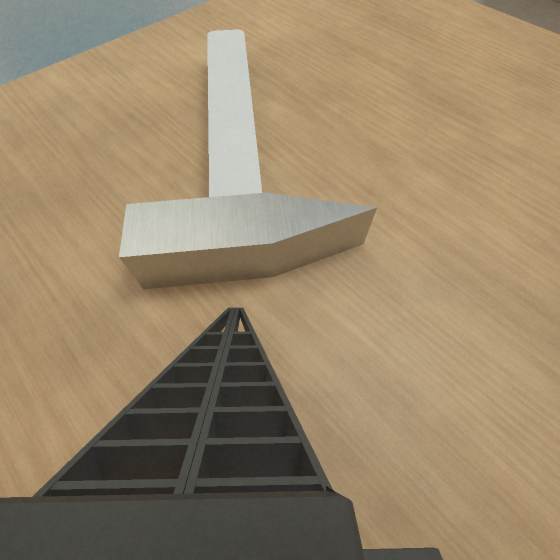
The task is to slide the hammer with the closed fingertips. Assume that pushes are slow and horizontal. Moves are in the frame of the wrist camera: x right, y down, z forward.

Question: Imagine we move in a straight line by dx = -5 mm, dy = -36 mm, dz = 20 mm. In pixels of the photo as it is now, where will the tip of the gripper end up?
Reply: (231, 236)

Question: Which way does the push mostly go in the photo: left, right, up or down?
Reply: up

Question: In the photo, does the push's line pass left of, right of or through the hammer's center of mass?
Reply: Through it

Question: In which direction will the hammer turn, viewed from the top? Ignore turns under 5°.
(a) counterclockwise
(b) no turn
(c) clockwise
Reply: b
